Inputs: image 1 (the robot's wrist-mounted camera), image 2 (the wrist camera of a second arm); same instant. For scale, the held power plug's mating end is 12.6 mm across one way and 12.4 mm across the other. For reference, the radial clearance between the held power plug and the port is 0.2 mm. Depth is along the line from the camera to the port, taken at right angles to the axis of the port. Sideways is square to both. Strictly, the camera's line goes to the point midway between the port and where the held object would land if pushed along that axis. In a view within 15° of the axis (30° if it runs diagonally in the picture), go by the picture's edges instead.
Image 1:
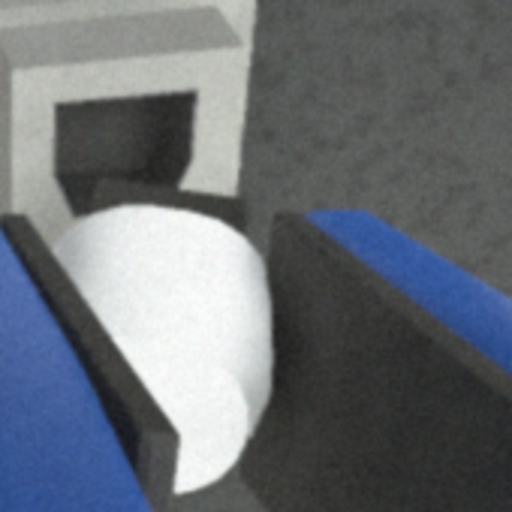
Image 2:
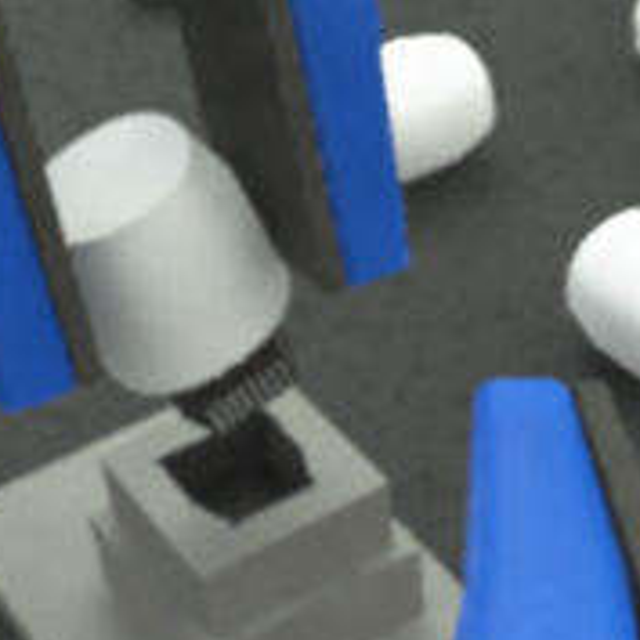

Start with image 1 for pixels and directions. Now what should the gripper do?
Tilt the held power plug's back end 14.2° right and 11.0° to the far side, pivoting on its leading end. Turn it 6.3° counterclockwise, as seen from its back end. Move the held power plug 1 mm right and 1 mm to the near side. Then slide it straight in.
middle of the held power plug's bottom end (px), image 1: [158, 246]
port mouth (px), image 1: [123, 156]
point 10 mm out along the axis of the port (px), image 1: [149, 211]
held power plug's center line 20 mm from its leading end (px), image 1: [145, 370]
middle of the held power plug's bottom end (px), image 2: [233, 375]
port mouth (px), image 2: [241, 468]
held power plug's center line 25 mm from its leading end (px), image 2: [114, 188]
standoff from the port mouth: 14 mm
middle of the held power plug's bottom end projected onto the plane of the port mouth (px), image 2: [249, 477]
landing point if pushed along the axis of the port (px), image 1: [122, 170]
